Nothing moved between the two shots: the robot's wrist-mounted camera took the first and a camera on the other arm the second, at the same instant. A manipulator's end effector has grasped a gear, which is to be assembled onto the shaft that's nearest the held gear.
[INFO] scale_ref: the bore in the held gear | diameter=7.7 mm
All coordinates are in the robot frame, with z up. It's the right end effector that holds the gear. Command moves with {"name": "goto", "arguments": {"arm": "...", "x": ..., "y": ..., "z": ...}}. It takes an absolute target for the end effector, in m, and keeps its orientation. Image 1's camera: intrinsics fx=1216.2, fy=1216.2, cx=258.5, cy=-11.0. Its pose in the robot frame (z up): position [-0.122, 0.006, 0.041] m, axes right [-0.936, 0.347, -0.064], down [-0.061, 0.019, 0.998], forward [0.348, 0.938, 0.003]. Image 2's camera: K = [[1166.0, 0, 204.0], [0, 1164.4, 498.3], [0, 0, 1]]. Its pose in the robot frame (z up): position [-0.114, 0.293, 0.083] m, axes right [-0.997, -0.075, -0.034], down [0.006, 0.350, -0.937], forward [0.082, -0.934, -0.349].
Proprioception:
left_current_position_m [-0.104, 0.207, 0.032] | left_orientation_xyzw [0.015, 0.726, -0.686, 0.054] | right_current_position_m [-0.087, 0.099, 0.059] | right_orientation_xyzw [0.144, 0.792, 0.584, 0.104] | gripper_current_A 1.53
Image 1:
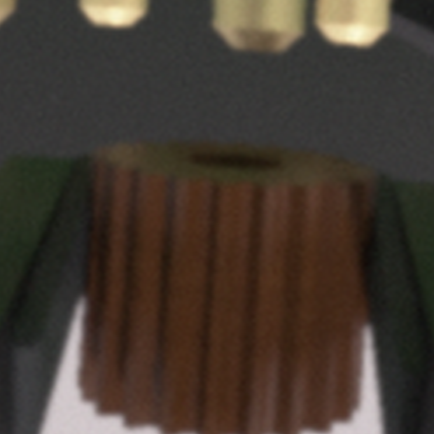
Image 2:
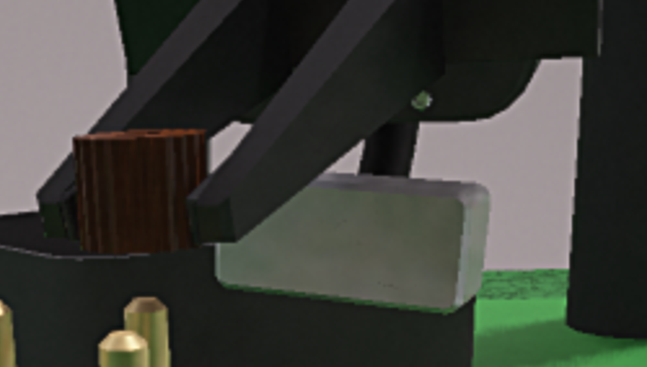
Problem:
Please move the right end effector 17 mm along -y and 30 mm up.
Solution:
{"name": "goto", "arguments": {"arm": "right", "x": -0.087, "y": 0.082, "z": 0.089}}
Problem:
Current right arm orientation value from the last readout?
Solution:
[0.144, 0.792, 0.584, 0.104]
